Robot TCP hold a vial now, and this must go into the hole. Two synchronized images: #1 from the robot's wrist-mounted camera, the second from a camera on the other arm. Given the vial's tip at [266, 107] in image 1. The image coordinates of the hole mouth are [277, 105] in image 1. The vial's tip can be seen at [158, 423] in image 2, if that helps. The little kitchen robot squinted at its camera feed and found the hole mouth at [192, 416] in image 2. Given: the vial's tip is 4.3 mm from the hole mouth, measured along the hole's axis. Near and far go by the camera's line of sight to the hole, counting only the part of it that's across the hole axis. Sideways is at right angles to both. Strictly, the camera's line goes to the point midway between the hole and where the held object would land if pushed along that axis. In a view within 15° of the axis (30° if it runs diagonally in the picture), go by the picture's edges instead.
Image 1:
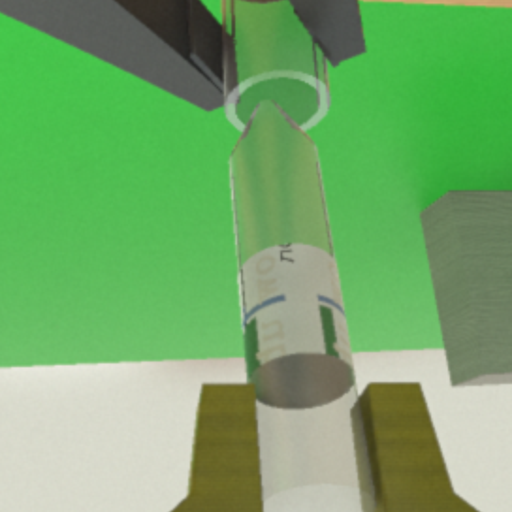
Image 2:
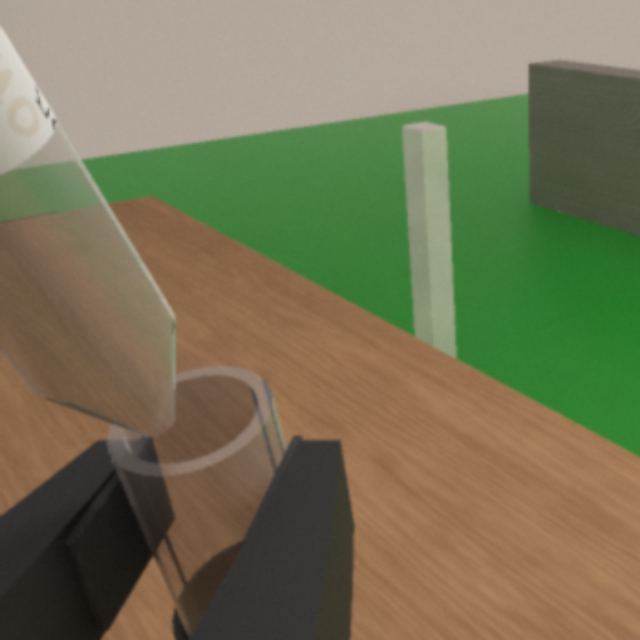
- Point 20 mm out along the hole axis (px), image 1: [283, 203]
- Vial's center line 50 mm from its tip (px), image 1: [297, 359]
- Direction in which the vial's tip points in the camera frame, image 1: [0.01, -0.81, 0.59]
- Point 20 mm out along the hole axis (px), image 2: [144, 275]
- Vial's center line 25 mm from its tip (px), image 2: [35, 250]
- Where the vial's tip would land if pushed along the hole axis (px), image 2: [169, 452]
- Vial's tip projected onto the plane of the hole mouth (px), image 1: [265, 86]
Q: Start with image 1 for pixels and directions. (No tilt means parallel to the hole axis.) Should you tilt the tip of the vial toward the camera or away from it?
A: toward
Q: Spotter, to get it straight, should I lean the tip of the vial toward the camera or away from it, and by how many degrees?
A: Toward the camera, 10°
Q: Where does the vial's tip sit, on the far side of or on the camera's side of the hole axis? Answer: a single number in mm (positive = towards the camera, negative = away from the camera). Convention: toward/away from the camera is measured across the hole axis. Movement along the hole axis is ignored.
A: 5.3
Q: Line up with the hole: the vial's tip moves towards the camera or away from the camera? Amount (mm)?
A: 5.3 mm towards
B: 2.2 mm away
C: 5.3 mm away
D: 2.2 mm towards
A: C
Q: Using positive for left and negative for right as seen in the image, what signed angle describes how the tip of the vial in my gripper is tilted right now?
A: 3°
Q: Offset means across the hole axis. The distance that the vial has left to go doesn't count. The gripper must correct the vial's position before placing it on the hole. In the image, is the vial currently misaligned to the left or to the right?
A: To the left
